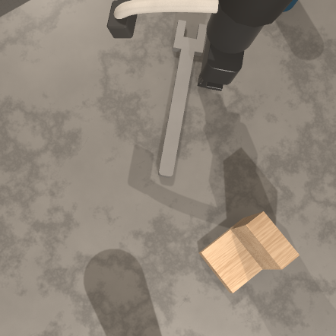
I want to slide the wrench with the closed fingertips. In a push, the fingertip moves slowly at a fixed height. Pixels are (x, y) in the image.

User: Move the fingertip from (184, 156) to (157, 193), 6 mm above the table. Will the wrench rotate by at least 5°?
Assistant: No.
